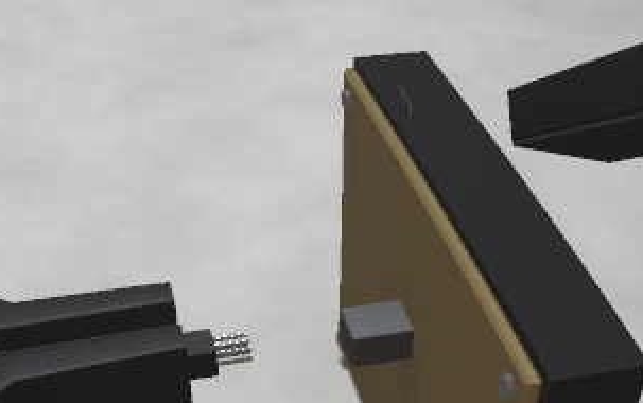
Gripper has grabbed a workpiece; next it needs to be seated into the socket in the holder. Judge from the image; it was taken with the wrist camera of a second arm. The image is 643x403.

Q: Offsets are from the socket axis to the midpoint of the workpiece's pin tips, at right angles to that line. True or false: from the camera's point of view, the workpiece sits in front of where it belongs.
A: True
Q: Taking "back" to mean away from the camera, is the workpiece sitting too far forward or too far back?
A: too far forward
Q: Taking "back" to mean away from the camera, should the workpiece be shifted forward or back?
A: back
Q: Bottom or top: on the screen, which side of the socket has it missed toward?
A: top
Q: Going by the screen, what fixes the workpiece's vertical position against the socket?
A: Bring it lower
